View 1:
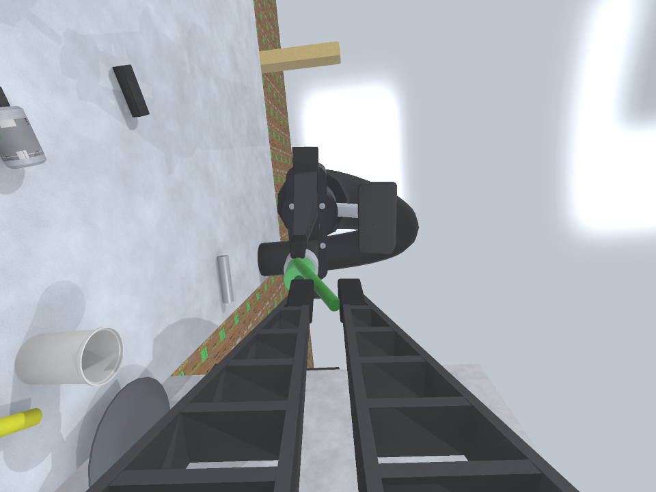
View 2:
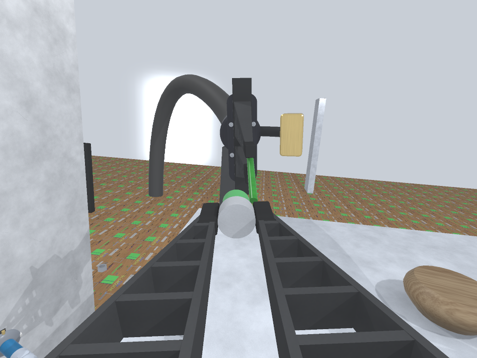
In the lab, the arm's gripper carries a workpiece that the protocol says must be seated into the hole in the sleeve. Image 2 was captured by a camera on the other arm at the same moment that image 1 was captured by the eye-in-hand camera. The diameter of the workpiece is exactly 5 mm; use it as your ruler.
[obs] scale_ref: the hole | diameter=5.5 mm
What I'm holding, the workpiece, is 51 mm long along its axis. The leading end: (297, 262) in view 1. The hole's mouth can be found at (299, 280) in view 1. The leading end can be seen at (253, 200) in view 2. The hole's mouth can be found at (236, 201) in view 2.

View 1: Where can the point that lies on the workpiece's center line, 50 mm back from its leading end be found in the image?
(334, 304)
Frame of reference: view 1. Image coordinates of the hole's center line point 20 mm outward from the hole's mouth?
(296, 297)
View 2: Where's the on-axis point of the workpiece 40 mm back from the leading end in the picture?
(250, 162)
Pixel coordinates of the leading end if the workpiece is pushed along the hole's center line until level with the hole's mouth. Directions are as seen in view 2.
(253, 201)
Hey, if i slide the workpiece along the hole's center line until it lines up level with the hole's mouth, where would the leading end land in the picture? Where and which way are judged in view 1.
(297, 261)
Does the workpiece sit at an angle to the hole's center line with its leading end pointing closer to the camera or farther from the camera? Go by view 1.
farther
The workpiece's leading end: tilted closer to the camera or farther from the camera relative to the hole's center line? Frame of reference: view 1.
farther
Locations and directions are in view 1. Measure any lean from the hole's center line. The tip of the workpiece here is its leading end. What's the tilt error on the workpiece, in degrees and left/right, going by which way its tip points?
19.0° left
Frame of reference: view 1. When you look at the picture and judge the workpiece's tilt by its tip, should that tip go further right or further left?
The tip should go further right.
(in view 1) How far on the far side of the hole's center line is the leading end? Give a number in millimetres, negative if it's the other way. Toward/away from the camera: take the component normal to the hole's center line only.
-10.1
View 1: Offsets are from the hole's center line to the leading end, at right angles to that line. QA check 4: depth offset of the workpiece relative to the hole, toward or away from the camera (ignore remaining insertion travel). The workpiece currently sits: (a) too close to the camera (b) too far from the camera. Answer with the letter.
a
